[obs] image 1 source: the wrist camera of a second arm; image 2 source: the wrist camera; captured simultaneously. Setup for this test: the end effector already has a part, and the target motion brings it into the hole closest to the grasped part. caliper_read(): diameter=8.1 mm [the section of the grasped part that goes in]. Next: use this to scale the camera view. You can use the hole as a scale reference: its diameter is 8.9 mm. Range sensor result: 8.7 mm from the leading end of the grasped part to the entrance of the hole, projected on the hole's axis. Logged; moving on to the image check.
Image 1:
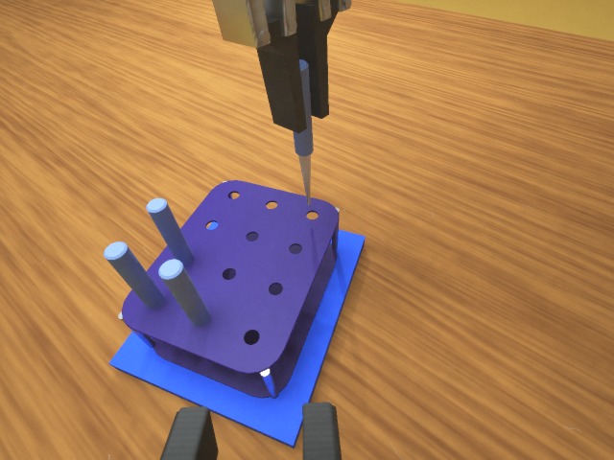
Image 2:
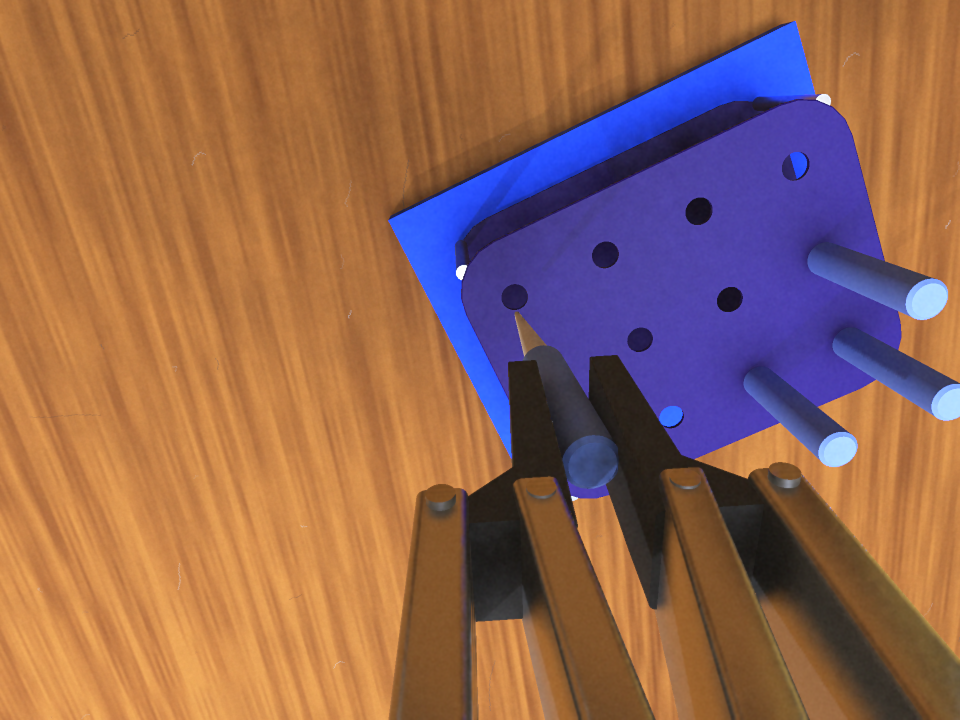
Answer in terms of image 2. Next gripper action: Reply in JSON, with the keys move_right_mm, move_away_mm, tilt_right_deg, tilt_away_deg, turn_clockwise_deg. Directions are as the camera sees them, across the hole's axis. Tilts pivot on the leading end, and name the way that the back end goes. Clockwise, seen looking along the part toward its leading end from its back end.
{"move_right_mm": 1.2, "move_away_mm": -2.9, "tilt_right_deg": -2, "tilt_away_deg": 0, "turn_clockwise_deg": 0}
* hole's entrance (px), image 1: (312, 214)
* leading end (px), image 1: (309, 204)
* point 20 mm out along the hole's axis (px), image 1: (311, 195)
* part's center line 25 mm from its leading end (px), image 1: (306, 178)
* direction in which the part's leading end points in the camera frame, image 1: [0.06, 0.62, 0.79]
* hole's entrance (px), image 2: (514, 297)
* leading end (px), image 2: (516, 313)
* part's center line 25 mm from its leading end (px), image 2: (528, 337)
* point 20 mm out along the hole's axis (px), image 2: (520, 314)
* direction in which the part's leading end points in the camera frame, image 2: [-0.09, -0.33, 0.94]
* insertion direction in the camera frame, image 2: [-0.05, -0.34, 0.94]
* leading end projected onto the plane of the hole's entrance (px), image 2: (514, 306)
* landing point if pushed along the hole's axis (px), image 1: (309, 212)
